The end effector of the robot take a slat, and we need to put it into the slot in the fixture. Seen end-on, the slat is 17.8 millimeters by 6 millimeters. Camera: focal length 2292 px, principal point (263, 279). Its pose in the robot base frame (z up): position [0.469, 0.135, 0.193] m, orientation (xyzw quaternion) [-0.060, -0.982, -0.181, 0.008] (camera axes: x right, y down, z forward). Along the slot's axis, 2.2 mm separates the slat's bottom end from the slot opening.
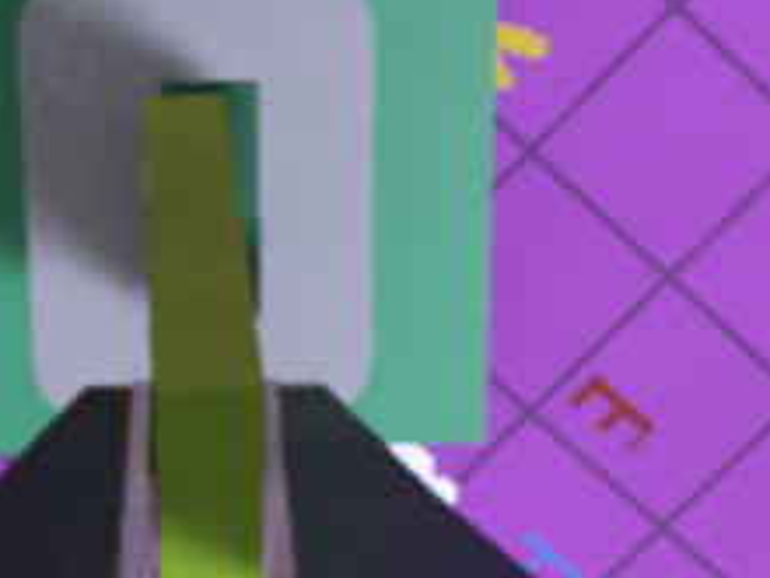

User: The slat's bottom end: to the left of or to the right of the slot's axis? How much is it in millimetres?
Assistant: 2.0 mm left
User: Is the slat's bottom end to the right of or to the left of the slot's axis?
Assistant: left
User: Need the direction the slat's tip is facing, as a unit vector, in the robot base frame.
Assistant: [0.02, -0.02, -1.00]
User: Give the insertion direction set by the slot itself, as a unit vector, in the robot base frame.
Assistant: [0.00, 0.00, -1.00]
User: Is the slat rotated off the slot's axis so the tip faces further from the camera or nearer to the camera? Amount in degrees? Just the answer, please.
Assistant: 1.0° nearer
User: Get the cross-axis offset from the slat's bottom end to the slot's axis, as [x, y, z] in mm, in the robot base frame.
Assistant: [-1.9, 0.6, 0.0]
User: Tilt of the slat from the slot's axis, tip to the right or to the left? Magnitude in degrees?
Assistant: 1.1° left
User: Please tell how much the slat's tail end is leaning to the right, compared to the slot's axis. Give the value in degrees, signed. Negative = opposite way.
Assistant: 1.1
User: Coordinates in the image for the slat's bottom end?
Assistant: (185, 206)
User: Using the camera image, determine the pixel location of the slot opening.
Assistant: (211, 201)
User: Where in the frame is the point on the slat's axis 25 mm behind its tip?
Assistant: (195, 334)
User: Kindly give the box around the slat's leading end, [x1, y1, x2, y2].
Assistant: [144, 93, 225, 315]
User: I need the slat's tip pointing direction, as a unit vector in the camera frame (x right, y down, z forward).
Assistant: [-0.06, -0.37, 0.93]
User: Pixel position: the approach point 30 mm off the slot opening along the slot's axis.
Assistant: (219, 350)
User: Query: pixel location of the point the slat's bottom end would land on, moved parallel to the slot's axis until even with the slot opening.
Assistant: (185, 197)
